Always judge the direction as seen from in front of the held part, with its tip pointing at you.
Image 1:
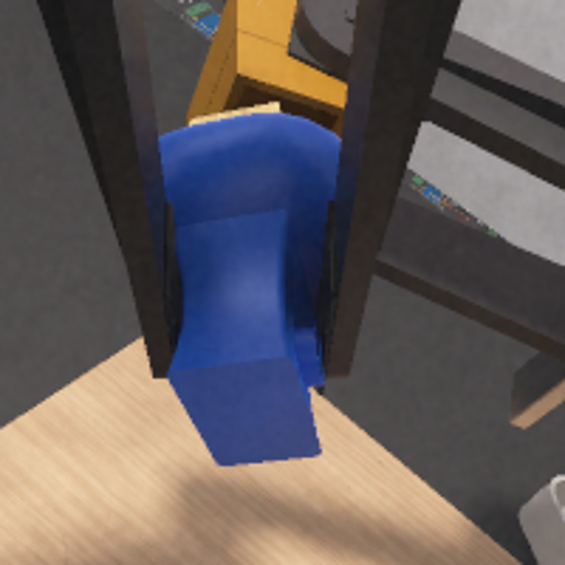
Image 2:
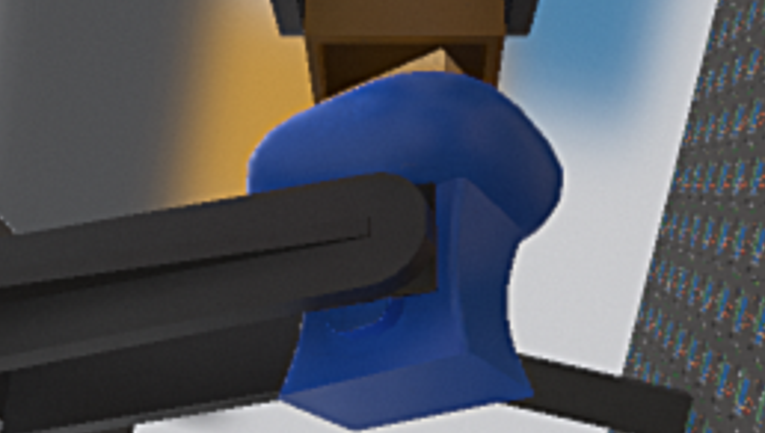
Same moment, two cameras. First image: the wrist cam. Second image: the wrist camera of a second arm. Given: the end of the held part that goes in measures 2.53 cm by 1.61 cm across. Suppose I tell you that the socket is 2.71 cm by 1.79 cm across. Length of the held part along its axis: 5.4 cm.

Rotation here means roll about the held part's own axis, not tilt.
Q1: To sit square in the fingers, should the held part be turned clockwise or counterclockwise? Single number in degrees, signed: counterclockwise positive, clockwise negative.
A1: 12.6
